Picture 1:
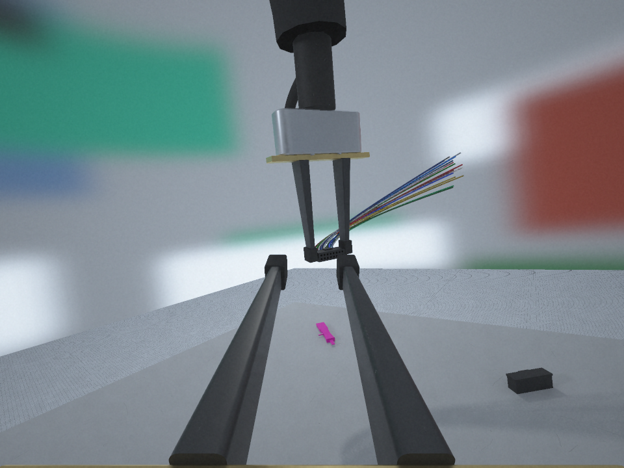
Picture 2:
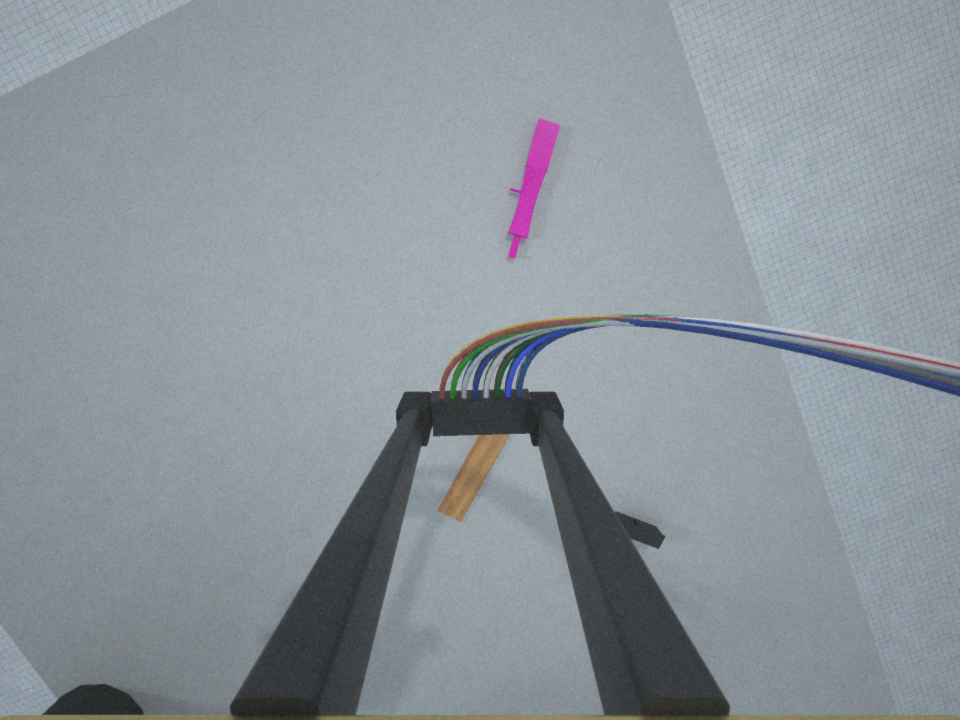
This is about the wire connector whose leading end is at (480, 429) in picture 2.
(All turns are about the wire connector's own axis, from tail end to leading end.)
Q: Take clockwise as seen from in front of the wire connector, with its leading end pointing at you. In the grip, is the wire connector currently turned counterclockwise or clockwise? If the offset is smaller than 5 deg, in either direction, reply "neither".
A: neither
